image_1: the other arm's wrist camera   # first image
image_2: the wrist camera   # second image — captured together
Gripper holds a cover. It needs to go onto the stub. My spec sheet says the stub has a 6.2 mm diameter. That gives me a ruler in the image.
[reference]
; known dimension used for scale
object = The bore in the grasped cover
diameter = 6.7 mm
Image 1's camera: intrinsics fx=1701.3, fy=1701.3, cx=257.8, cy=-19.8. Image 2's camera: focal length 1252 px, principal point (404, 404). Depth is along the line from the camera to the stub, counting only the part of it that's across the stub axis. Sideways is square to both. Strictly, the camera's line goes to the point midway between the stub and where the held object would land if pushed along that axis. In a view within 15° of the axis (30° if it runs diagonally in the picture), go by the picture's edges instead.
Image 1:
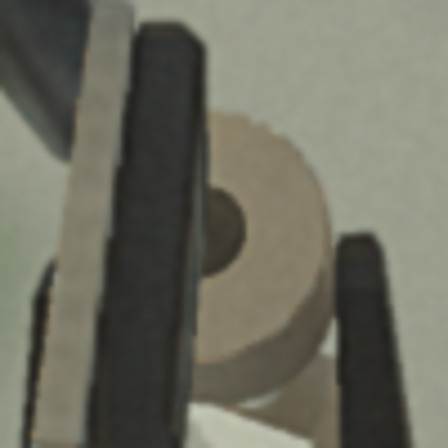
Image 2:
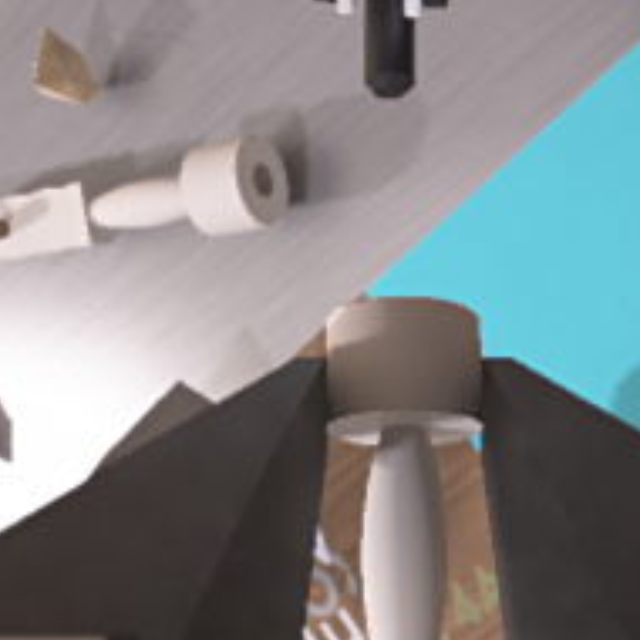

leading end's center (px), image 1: (197, 230)
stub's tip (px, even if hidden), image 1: (99, 118)
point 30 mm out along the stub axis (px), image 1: (177, 241)
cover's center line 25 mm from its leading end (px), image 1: (237, 327)
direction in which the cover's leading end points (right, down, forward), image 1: [-0.10, -0.44, -0.89]
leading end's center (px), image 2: (403, 320)
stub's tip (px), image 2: (389, 93)
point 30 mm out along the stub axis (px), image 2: (389, 341)
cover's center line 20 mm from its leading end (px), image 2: (404, 491)
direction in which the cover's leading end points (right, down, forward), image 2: [-0.01, -0.97, 0.25]
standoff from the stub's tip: 27.5 mm
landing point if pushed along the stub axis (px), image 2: (403, 94)
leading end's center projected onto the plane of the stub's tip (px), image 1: (131, 115)

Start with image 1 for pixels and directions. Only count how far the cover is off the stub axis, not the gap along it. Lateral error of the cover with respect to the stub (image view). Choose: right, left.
Right

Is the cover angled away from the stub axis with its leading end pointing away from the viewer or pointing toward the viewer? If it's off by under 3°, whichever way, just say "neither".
away

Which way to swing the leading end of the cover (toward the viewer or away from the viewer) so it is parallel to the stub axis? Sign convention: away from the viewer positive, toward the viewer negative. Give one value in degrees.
-5

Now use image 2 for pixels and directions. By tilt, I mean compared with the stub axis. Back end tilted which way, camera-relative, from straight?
Toward the camera.

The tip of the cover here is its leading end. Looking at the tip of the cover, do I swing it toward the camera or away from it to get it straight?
Toward
